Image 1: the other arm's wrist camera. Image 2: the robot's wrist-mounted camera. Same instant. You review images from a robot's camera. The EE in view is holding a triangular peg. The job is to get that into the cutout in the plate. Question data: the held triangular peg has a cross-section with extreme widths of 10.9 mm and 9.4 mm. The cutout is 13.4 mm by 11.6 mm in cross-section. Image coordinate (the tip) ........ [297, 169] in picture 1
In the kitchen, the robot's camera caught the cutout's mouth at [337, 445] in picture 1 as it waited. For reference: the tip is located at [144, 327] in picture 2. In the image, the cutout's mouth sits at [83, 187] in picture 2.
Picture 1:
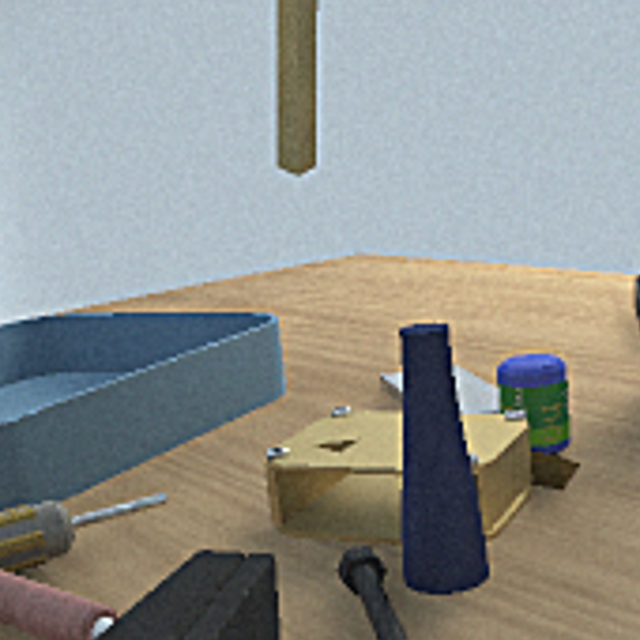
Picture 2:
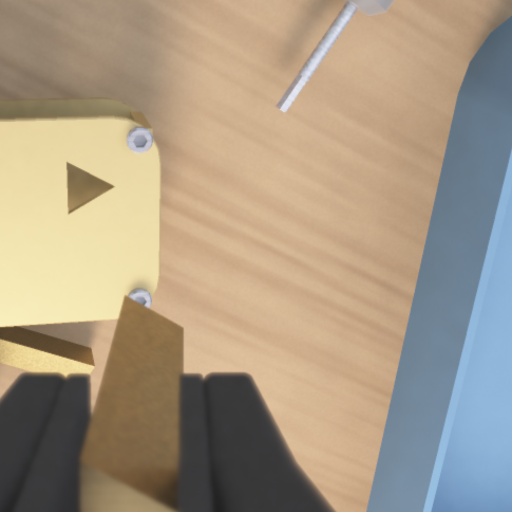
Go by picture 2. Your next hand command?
Swing the triangular peg's rear end 7.3 deg right and 13.8 deg away from the camera, pivoting on its tip. Move the triangular peg 3.4 mm left. Then slide it straight in.
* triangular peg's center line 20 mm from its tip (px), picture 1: [296, 98]
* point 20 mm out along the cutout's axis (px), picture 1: [330, 377]
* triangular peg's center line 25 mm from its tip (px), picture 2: [136, 377]
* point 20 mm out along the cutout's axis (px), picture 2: [91, 215]
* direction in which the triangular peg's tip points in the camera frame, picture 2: [0.00, -0.17, 0.99]
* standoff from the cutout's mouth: 78.1 mm
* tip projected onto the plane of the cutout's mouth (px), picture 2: [96, 182]
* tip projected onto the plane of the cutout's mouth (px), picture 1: [326, 446]

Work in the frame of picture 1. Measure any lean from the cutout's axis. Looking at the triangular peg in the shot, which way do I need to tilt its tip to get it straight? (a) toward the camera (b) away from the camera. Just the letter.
a

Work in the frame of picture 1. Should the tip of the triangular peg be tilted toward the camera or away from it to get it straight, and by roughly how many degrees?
Toward the camera, 15.1°
